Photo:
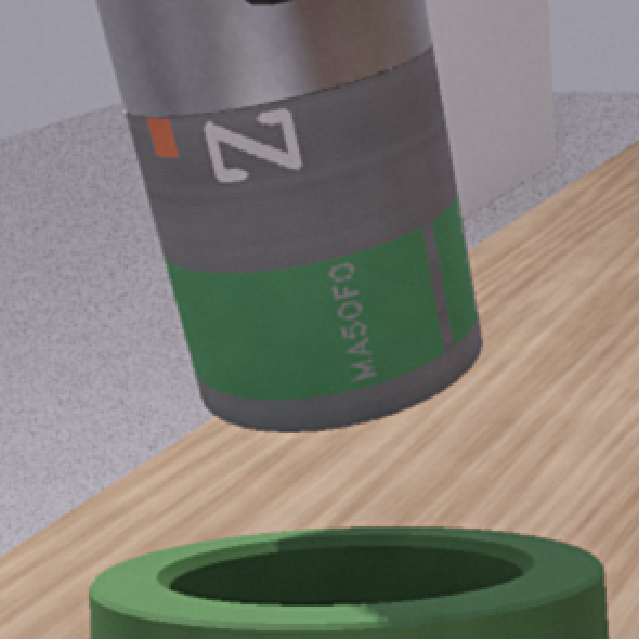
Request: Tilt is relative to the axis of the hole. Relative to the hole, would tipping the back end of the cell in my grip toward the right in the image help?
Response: Yes
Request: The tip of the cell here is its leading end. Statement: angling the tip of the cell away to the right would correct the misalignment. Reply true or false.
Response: false
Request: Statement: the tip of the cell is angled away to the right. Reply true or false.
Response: true
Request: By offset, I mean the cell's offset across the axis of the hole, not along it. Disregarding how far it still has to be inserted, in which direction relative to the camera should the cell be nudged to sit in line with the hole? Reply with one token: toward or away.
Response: toward
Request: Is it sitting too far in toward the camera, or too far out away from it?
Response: Too far out away from it
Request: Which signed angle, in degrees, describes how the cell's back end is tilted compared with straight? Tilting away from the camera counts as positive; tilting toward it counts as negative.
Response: -24°
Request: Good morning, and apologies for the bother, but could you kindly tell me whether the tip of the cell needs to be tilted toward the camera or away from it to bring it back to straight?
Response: Toward
